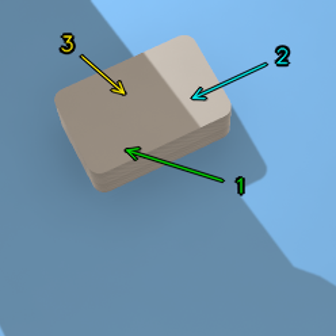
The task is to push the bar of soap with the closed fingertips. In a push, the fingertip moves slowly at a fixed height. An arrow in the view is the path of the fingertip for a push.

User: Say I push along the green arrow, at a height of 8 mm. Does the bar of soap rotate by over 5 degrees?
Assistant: Yes.

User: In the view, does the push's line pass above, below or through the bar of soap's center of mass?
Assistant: Below it

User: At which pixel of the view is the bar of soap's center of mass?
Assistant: (144, 114)

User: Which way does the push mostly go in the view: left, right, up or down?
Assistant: left

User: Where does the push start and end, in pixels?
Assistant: From (222, 180) to (127, 150)
